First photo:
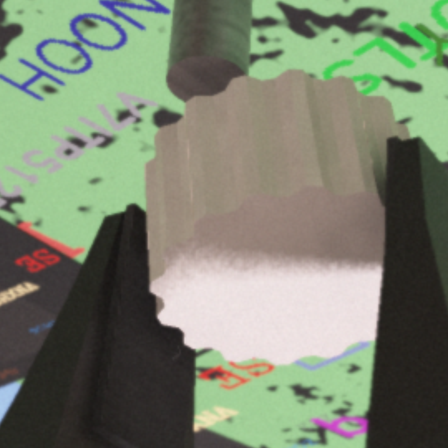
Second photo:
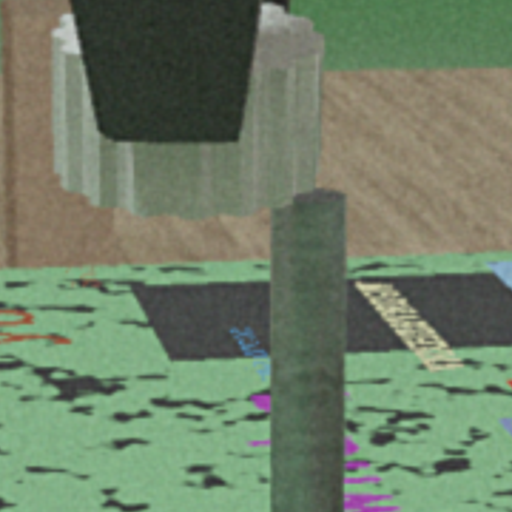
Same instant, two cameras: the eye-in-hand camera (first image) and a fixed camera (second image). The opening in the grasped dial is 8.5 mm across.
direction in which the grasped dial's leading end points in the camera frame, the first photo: [-0.16, -0.70, 0.69]
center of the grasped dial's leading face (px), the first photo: (280, 166)
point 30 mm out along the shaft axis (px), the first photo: (186, 354)

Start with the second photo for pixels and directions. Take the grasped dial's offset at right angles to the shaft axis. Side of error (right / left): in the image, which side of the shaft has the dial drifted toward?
Left

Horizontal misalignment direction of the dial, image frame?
left
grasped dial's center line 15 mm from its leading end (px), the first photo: (296, 280)
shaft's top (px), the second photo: (308, 195)
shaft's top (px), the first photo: (207, 82)
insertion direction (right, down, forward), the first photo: [-0.02, -0.79, 0.62]
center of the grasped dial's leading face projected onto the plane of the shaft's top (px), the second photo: (188, 194)
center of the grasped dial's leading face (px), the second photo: (188, 170)

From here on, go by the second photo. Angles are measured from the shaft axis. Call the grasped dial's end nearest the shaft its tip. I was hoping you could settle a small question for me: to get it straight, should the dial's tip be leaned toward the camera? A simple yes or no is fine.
Yes
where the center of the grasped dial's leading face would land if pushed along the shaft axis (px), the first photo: (280, 146)

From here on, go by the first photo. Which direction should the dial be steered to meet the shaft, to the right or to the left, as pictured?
It should be steered to the left.

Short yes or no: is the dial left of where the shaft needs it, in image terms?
No

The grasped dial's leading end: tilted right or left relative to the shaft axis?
left
